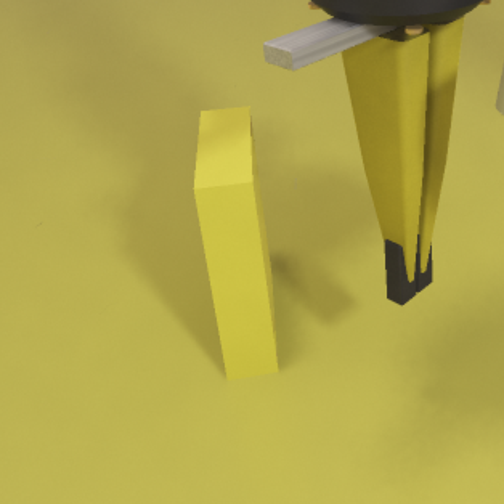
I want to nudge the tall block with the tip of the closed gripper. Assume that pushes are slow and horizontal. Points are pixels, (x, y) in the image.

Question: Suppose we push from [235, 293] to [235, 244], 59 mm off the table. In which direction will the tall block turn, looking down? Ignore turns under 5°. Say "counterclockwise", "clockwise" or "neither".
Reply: neither
